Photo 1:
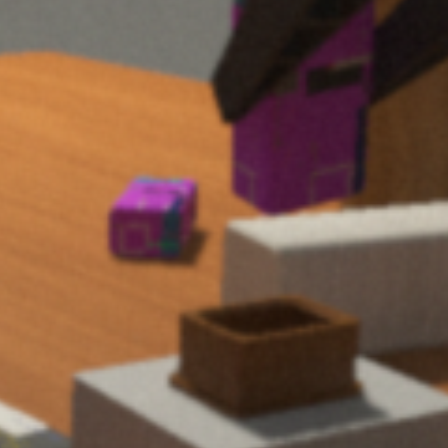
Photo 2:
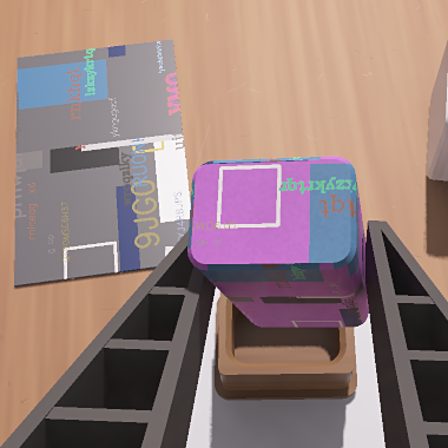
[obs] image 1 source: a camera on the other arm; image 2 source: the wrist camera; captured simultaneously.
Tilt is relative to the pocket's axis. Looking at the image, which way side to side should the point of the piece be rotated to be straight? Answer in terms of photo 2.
Left
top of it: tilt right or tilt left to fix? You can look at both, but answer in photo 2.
right
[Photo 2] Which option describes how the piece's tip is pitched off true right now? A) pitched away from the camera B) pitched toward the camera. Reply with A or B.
A
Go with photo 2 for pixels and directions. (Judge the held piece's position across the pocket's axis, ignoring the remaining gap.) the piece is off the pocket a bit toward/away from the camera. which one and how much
toward, 0.7 mm
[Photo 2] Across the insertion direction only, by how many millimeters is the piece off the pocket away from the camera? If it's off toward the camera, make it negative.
-0.7 mm
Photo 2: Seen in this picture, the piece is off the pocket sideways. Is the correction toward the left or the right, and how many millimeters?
Toward the left, 4.7 mm
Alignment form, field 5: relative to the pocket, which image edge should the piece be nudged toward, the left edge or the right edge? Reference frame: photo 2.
Left edge
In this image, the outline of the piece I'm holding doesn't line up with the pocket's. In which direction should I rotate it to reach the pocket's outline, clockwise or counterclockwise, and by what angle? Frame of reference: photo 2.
Counterclockwise, 3°.
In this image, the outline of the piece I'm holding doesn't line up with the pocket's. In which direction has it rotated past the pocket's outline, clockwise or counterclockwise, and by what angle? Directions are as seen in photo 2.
Clockwise, 3°.
